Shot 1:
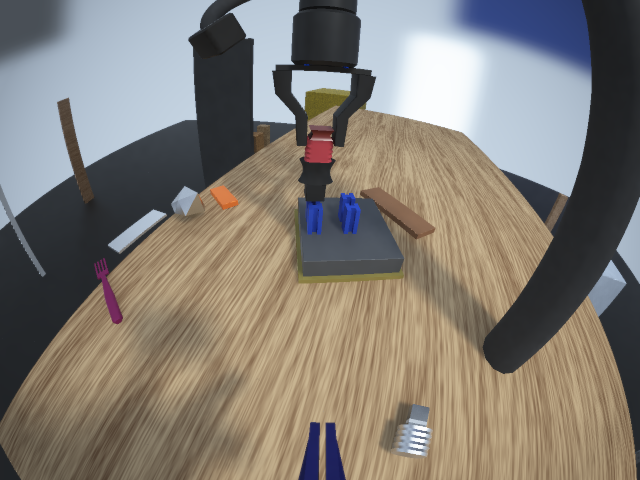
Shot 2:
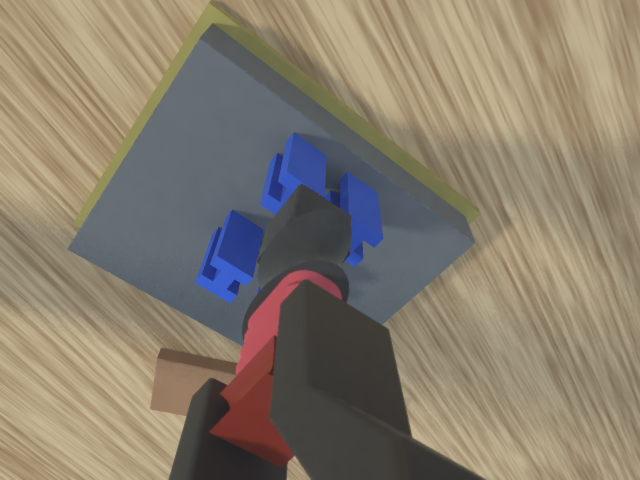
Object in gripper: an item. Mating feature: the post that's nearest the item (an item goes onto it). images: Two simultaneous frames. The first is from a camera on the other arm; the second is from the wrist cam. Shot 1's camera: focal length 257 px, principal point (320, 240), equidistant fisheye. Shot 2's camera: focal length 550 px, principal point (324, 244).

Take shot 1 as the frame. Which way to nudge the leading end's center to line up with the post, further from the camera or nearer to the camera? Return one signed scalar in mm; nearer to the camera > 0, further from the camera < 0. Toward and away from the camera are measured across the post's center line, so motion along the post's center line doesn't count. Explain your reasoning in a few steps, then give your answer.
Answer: Shot 1: leading end at (313, 196), post at (315, 206)
Shot 2: leading end at (309, 221), post at (292, 201)
Let g be the gap along the axis, d the offset away from shot 1's camera, and s the offset to the right in shot 1
s ≈ -2.6 mm
In shot 1 it looks 11.1 mm out along the axis: 0.86 g + 0.51 d = 11.1
In shot 2 it looks 6.6 mm across the axis (right is positive): 0.81 d - 0.59 s = 6.6
Solving: g = 9.2 mm, d = 6.3 mm
So: 6.3

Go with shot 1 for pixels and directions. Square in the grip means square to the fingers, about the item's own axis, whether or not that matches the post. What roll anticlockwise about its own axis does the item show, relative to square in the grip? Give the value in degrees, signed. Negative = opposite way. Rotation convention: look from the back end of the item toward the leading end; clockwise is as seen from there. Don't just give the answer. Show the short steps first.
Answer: Across its leading end, its midline runs from (304, 196) to (322, 196)
Square in the fingers, that would run from (304, 196) to (323, 196)
So it's rolled about 2° anticlockwise
So: 2

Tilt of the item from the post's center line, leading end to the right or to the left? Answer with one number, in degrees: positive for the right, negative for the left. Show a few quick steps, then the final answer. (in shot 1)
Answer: Leading end at (313, 196)
50 mm back along its center line: (318, 156)
If it were straight, that would be at (316, 155)
The difference has a component of 1.4 px to the right
At about 0.95 px/mm, that's 1.4 / 0.95 = 1.5 mm
Its back end leans asin(1.5 / 50) = 2° that way, so its leading end points to the left
So: -2

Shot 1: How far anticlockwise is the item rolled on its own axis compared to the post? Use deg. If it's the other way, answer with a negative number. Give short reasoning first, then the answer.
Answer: Across its leading end, its midline runs from (304, 196) to (322, 196)
Matched to the post, that would run from (304, 196) to (323, 196)
So it's rolled about 2° anticlockwise
So: 2

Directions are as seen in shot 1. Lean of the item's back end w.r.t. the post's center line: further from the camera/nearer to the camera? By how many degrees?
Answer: nearer, 2 degrees

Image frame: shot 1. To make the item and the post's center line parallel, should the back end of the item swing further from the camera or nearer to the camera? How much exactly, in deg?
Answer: further, 2 degrees

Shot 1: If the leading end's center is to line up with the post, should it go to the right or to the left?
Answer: right

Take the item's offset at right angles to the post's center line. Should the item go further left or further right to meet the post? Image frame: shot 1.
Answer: right

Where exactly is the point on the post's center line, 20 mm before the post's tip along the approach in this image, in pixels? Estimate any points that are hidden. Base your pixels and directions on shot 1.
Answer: (316, 191)

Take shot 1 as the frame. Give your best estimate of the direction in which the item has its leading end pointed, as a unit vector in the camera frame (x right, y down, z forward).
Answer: [-0.10, 0.76, 0.64]

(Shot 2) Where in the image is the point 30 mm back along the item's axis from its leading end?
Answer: (299, 276)

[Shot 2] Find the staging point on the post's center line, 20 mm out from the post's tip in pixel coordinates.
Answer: (287, 232)

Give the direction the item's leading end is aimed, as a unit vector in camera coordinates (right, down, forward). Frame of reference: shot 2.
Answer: [0.07, -0.55, 0.83]

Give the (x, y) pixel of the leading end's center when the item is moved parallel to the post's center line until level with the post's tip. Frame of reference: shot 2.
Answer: (310, 208)

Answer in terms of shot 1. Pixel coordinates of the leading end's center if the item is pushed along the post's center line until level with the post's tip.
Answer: (313, 203)
